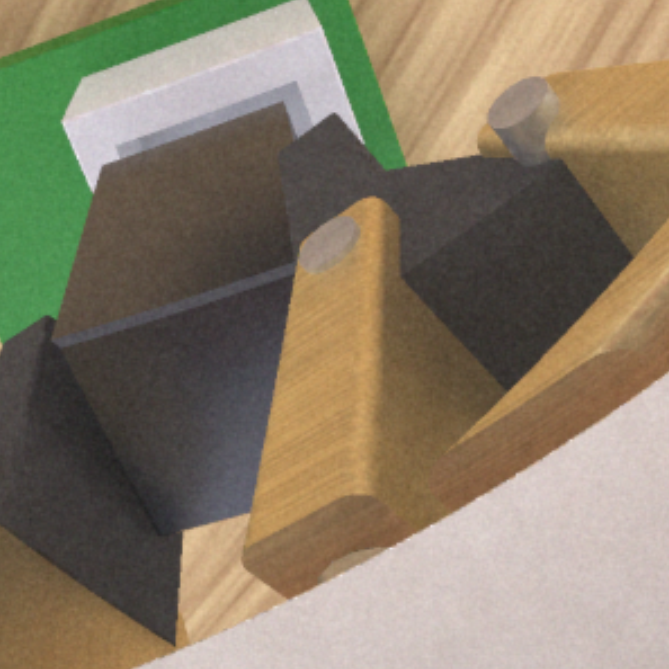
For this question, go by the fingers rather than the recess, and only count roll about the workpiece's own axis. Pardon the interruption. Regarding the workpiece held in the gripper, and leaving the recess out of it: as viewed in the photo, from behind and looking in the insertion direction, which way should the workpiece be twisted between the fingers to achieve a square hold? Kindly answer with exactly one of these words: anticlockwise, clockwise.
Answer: anticlockwise
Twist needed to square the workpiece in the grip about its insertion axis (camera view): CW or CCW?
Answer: CCW
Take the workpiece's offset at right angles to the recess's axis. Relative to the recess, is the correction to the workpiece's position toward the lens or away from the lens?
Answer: Away from the lens
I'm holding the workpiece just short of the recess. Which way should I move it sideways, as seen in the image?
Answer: Right.
